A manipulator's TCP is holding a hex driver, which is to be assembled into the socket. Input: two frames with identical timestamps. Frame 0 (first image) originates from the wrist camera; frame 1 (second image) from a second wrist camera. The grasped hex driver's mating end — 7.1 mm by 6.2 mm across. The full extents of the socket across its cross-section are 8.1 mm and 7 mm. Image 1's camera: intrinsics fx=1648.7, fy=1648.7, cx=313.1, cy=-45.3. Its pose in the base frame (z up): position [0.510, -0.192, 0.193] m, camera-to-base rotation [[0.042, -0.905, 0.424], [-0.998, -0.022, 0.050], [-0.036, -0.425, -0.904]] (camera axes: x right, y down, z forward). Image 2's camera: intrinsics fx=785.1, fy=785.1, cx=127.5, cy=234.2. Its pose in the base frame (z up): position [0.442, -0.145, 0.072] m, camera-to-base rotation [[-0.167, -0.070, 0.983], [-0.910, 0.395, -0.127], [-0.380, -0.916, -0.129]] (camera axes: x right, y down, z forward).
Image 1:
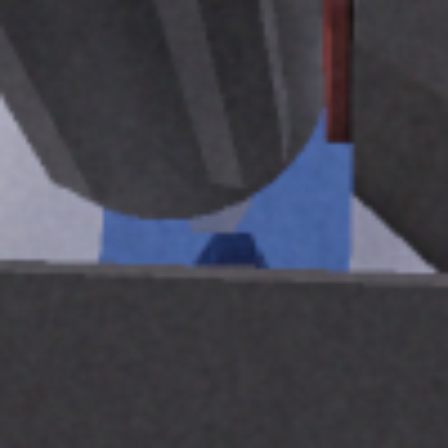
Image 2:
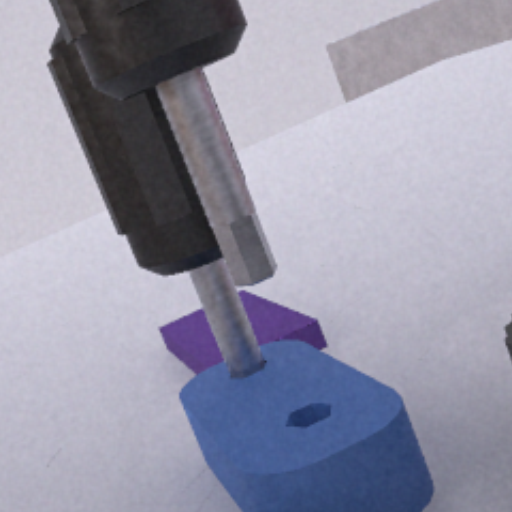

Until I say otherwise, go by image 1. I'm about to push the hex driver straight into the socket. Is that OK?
Yes. It's lined up and straight, so slide it straight in.

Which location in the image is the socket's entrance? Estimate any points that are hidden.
(231, 265)

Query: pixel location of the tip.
(215, 202)

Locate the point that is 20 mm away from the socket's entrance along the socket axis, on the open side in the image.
(214, 212)

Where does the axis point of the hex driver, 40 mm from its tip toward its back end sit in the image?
(165, 42)

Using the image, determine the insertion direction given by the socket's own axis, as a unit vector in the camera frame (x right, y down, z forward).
[0.04, 0.43, 0.90]

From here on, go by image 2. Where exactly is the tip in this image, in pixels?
(257, 278)

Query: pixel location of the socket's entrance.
(309, 415)

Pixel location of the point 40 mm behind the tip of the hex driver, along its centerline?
(157, 25)

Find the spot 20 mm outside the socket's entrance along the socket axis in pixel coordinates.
(262, 297)

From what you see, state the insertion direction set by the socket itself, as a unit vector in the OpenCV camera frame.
[0.38, 0.92, 0.13]

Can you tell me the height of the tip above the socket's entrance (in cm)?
2.29 cm

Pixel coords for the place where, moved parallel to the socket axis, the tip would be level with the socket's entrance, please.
(310, 413)

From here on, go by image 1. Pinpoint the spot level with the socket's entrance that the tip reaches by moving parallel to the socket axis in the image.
(234, 264)
